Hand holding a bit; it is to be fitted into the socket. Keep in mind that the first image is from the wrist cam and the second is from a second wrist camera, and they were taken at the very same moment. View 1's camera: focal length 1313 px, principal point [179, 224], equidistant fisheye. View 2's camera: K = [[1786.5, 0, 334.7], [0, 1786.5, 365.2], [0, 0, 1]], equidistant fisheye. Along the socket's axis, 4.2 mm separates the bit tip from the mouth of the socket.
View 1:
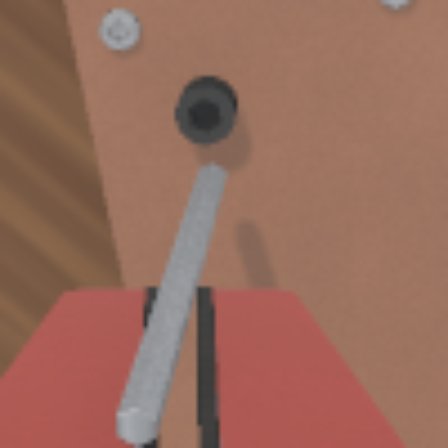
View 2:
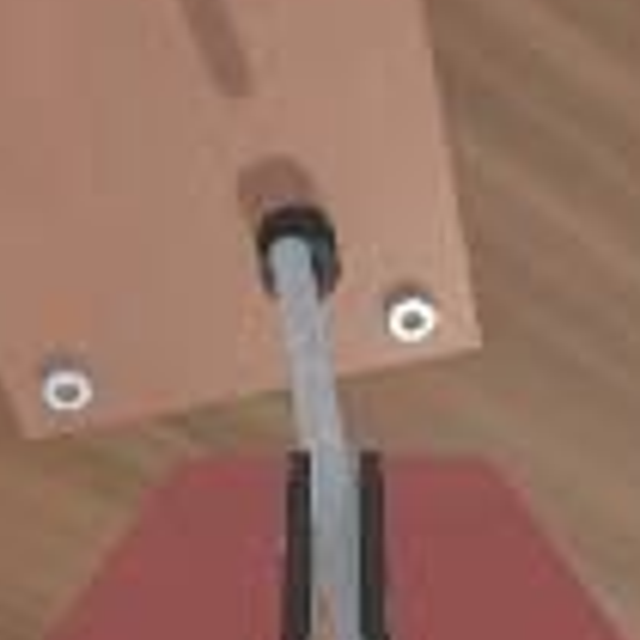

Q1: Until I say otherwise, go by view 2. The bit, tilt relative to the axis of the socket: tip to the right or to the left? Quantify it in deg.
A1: 1 degree left
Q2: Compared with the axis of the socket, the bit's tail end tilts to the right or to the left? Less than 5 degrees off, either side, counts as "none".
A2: none
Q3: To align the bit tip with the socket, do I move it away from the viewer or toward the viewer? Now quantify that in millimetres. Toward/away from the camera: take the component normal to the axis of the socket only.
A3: 5 mm away
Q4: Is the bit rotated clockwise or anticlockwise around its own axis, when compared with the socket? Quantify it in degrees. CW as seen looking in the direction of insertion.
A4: Hard to tell from this view: probably between 26 degrees clockwise and 11 degrees anticlockwise. A closer look or another angle would help.
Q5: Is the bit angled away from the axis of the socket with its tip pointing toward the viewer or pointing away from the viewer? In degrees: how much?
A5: 0 degrees
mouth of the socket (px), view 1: [205, 115]
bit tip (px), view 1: [212, 176]
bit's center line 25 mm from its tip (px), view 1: [183, 271]
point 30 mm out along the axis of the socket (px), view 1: [175, 215]
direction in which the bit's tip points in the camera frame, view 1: [0.12, -0.35, 0.93]
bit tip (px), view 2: [289, 252]
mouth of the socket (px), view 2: [300, 272]
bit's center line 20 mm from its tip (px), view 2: [320, 432]
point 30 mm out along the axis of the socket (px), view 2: [340, 551]
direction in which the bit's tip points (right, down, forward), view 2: [-0.12, -0.63, 0.77]
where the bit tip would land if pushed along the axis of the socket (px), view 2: [284, 218]
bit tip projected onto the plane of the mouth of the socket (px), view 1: [215, 163]
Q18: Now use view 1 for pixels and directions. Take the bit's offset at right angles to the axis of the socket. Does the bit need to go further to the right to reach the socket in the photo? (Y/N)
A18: N
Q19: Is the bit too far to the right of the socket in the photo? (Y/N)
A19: Y
